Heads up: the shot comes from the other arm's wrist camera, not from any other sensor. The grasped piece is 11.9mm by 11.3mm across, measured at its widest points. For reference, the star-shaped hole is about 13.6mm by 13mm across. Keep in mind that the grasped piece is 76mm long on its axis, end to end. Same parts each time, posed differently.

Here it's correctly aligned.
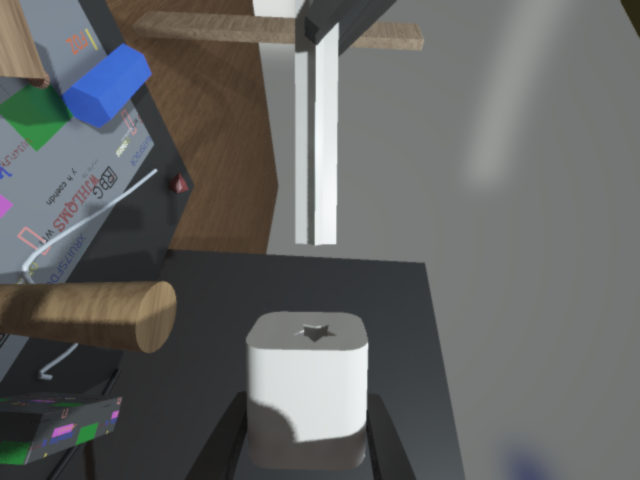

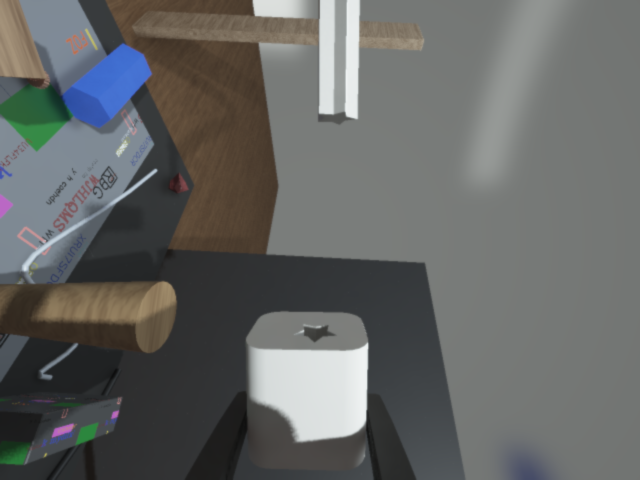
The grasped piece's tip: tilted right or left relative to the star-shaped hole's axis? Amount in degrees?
0.0°
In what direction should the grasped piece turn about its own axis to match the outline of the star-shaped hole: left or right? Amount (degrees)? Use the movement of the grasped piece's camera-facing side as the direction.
22.7° left
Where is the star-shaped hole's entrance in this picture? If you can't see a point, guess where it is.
[315, 332]
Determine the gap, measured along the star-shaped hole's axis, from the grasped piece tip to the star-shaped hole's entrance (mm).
64.5
